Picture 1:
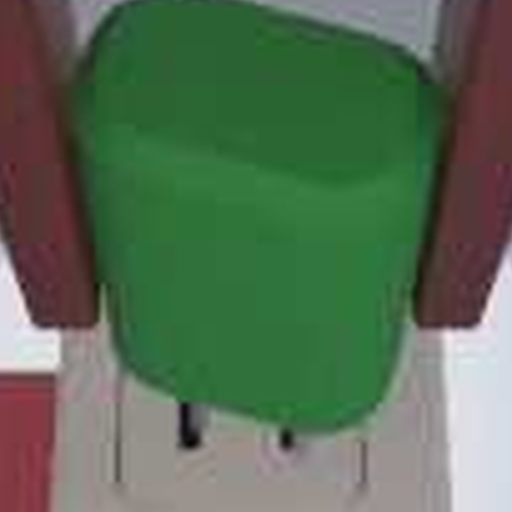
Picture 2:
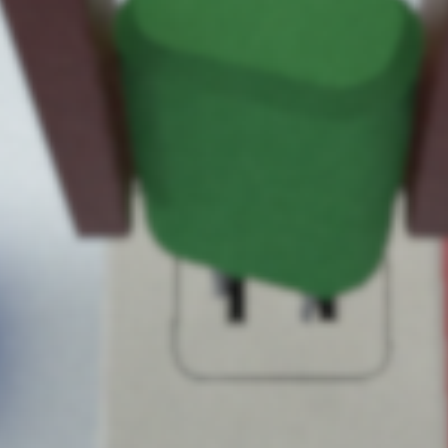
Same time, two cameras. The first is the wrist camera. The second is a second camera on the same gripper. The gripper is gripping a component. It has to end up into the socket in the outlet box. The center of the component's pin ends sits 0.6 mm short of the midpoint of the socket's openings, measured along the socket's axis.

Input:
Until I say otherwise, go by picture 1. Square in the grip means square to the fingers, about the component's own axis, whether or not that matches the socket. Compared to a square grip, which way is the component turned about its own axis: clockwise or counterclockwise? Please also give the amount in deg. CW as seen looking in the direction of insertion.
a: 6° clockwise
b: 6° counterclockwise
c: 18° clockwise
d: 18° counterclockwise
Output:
c
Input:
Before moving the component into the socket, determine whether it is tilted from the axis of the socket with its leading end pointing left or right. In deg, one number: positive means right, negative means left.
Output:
+1
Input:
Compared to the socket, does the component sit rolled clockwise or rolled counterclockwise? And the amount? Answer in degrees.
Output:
clockwise, 18°
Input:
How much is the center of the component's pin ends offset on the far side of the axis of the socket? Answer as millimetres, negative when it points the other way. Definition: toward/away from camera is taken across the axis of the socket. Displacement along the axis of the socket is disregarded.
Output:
-0.5
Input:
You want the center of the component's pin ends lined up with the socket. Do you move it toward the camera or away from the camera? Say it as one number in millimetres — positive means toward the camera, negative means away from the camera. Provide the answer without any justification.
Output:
-0.5
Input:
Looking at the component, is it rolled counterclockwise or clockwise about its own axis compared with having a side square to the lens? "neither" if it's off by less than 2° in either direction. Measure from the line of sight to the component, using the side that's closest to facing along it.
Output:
clockwise
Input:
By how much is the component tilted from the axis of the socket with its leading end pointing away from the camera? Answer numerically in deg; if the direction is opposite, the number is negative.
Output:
+6
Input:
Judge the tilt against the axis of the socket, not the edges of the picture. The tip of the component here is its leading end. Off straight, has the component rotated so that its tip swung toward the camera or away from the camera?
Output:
Away from the camera
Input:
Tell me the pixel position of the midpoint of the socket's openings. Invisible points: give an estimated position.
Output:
(241, 423)
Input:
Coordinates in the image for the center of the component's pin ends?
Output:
(256, 424)
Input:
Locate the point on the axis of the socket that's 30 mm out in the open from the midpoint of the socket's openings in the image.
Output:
(241, 262)
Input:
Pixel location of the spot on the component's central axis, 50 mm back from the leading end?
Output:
(256, 168)
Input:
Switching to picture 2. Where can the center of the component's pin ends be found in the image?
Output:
(268, 293)
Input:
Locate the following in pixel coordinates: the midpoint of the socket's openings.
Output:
(281, 298)
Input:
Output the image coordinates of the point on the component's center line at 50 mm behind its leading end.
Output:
(268, 76)
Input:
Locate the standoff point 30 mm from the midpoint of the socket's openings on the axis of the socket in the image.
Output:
(281, 207)
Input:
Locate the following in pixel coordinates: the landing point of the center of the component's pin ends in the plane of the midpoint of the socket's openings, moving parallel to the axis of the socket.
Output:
(268, 294)
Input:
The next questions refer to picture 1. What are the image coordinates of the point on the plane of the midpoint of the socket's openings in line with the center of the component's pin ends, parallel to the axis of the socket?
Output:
(256, 427)
